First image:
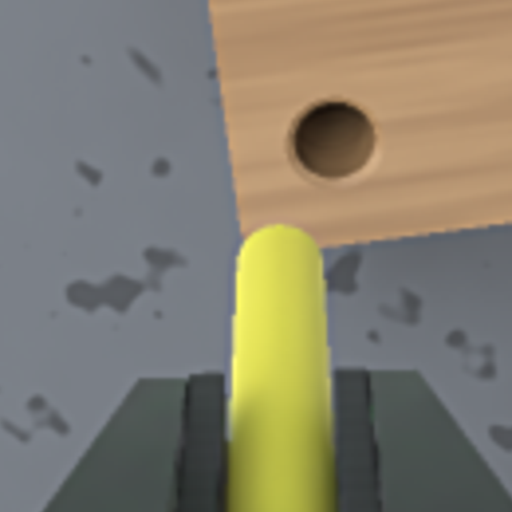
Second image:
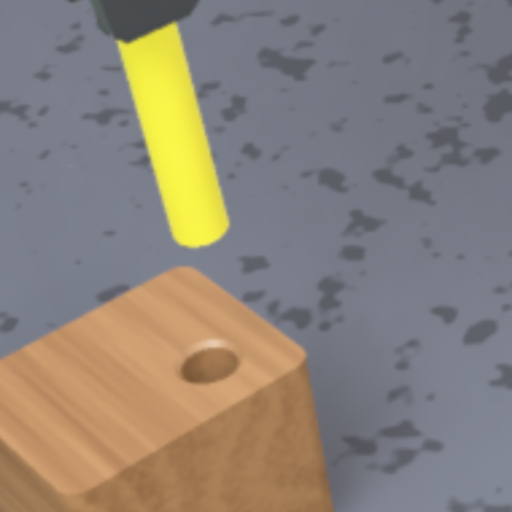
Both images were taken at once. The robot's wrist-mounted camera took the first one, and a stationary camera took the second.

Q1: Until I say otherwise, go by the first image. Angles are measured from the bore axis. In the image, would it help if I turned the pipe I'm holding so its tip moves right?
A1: No
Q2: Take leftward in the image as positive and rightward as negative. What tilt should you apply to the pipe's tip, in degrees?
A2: 2°
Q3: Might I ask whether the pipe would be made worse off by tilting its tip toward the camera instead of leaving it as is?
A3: No
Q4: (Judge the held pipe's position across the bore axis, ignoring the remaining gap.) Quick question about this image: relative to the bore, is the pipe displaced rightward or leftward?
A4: It's displaced leftward.
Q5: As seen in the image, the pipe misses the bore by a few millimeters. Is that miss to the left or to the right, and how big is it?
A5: To the left, 6 mm
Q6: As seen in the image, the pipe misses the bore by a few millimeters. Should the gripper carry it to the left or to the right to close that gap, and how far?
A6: To the right, 6 mm
